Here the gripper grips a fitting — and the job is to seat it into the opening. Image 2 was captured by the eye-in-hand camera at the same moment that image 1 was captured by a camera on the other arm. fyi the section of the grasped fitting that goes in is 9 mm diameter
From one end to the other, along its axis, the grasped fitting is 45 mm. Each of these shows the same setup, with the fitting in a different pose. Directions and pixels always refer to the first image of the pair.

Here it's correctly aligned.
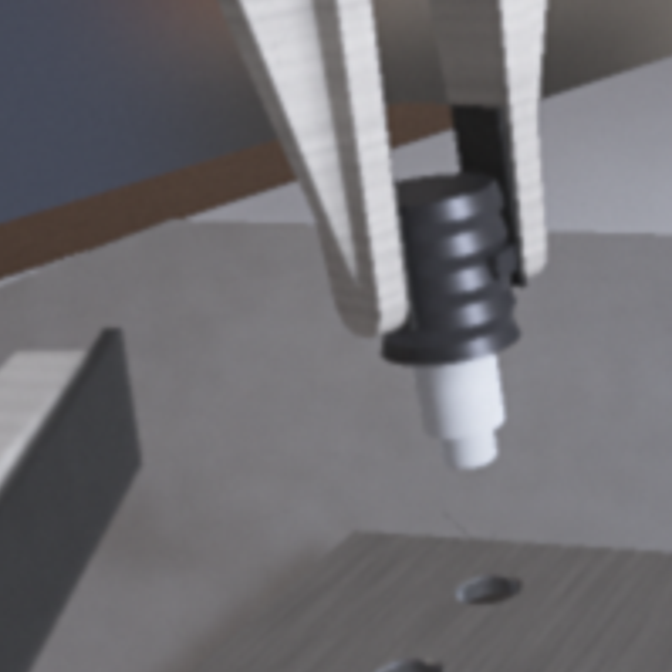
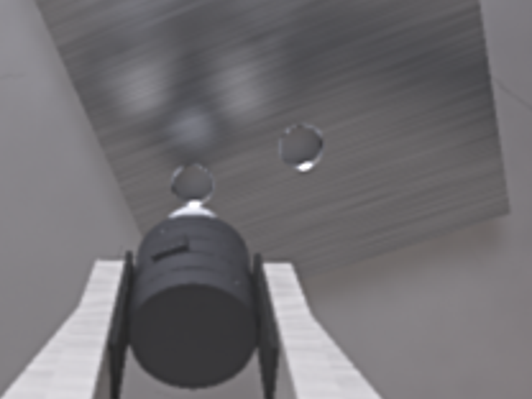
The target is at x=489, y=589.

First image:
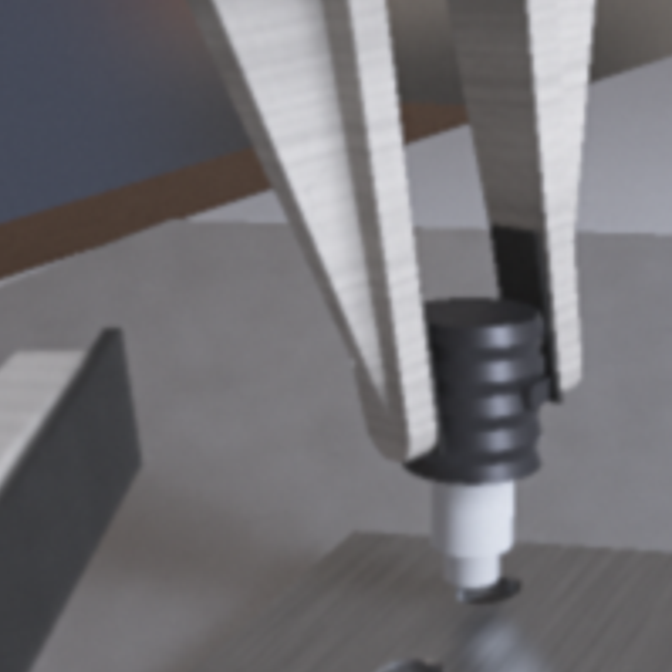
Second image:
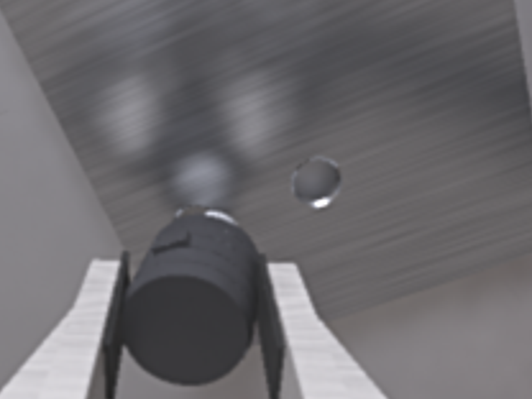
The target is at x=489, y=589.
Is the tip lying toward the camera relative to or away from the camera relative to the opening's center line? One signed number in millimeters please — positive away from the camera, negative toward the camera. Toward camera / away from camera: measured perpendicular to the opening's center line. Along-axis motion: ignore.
-3.5

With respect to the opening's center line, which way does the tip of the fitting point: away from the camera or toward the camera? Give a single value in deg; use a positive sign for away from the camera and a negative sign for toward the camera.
-3
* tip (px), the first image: x=471, y=577
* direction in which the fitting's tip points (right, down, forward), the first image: [-0.04, 0.96, 0.28]

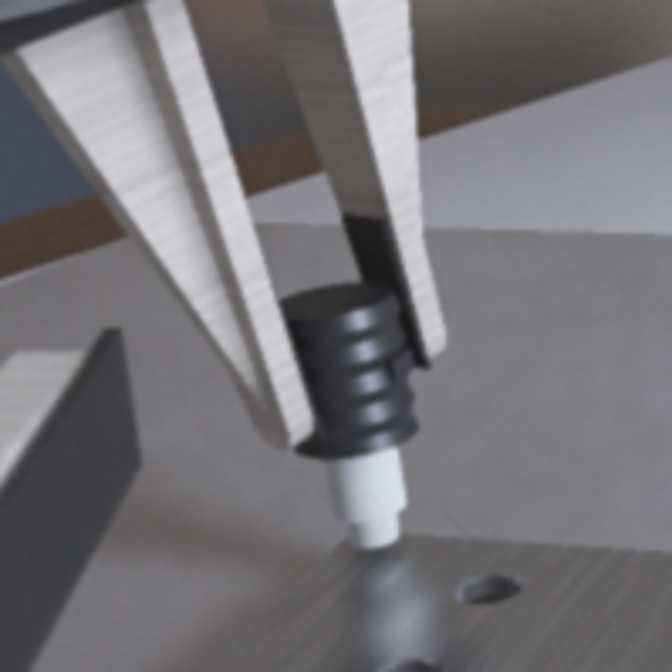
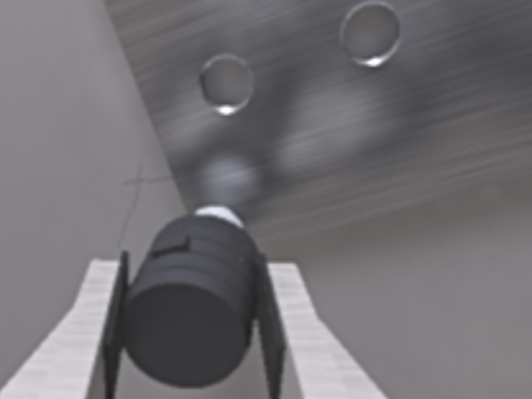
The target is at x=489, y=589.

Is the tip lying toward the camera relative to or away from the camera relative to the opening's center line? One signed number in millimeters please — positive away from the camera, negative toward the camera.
24.1

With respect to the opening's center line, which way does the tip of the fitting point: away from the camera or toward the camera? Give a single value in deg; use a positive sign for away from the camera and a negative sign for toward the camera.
0
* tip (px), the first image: x=374, y=537
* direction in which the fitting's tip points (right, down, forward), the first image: [0.11, 0.93, 0.34]
